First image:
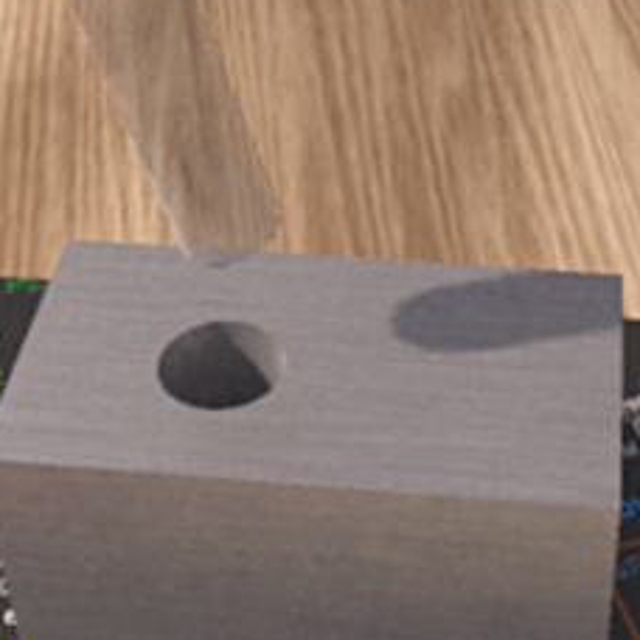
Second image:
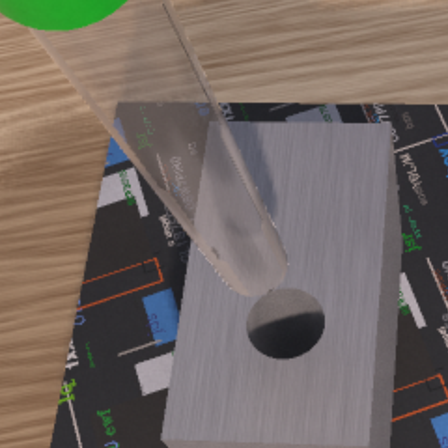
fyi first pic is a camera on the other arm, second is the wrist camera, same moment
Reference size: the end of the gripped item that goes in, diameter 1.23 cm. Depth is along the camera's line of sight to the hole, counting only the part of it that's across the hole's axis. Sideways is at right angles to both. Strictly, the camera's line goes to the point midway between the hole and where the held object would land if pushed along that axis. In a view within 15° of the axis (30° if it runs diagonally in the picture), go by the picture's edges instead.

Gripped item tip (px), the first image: [233, 233]
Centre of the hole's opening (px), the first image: [221, 364]
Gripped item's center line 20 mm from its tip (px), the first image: [175, 99]
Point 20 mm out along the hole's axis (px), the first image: [208, 237]
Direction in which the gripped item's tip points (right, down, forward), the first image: [0.27, 0.76, 0.60]
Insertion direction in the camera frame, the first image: [0.03, 0.80, 0.60]
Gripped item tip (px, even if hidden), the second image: [254, 264]
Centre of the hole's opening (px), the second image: [285, 323]
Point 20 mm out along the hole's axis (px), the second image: [266, 271]
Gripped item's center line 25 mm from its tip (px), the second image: [225, 216]
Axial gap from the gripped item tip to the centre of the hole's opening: 19 mm
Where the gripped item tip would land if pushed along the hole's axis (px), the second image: [273, 312]
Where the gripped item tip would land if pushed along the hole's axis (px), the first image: [244, 350]
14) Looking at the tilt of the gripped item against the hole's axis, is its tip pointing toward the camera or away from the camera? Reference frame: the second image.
Away
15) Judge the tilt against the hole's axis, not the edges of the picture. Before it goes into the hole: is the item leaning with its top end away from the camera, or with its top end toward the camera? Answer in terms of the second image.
toward
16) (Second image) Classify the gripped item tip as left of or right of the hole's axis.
Left
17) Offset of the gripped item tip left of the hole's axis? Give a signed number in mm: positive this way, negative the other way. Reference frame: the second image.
+1
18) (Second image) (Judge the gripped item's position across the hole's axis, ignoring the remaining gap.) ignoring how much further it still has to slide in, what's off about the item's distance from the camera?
it's too far
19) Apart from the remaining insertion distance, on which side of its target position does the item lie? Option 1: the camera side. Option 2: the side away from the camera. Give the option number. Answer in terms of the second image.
2
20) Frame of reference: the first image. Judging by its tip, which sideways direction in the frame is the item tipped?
Right
